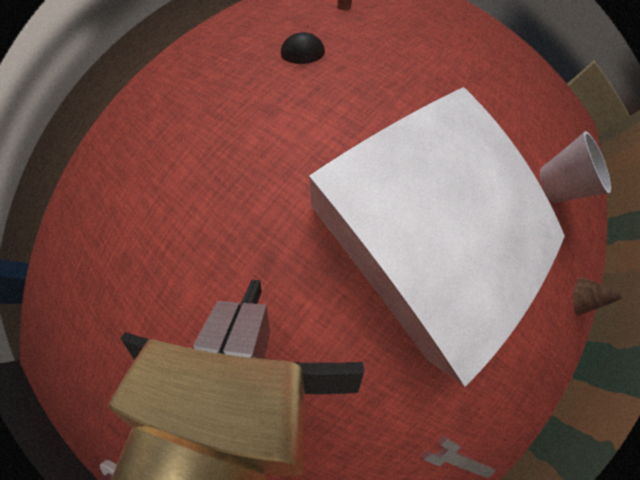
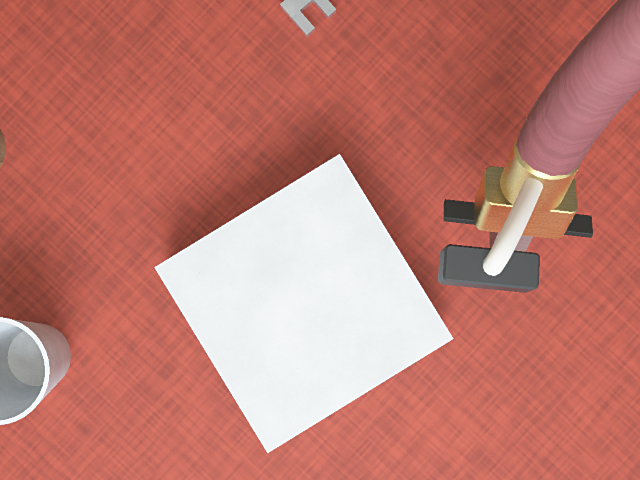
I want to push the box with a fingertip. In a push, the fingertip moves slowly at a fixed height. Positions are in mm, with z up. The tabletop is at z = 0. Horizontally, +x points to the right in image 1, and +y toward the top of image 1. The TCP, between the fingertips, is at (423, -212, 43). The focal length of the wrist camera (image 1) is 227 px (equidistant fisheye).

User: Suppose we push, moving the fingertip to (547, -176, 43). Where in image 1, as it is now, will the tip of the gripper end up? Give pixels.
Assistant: (428, 235)

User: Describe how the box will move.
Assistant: It slides along with almost no turn.
